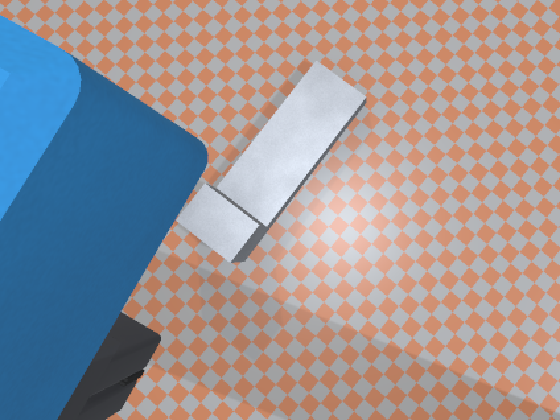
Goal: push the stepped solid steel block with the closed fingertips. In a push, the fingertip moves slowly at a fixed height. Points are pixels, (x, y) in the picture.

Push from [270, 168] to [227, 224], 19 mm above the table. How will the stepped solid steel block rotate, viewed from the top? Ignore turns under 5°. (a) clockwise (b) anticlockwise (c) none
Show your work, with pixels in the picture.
In the picture, it goes mostly down.
The center of mass is at [266, 176].
The push's line passes through the center of mass.
Pushing down, through the center of mass, slides it with almost no turn.
Answer: c
